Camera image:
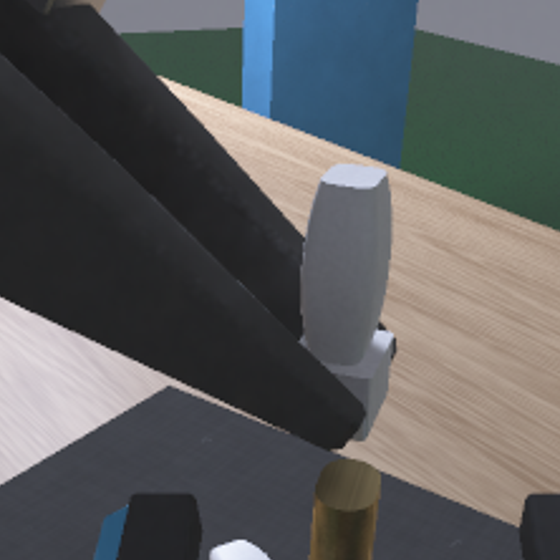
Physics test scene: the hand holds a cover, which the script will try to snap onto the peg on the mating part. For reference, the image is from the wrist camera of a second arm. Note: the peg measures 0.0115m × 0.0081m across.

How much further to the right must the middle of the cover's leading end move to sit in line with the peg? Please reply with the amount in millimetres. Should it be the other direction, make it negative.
2.6
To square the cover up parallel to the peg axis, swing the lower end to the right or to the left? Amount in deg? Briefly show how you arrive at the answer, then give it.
Lower end at [336, 409]
30 mm back along its center line: [351, 207]
If it were straight, that would be at [354, 209]
The difference has a component of 2.9 px to the left
At about 7.79 px/mm, that's 2.9 / 7.79 = 0.4 mm
Its upper end leans asin(0.4 / 30) = 1° that way, so its lower end points to the right
Answer: left, 1°
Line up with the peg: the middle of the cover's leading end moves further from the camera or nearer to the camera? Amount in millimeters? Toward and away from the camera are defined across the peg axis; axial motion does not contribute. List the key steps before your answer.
Lower end at [336, 409], peg at [348, 483]
Gap along the axis ≈ 2.0 mm
Pushed straight on, it lands at [335, 421]
Its miss has a component of 61.0 px further from the camera
Scale that way ≈ 4.07 px/mm
Offset = 61.0 / 4.07 = 15.0 mm
Answer: nearer, 15.0 mm
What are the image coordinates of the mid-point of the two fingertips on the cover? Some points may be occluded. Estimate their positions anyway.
[371, 395]
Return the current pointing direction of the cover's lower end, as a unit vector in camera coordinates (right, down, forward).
[-0.08, 0.89, 0.45]
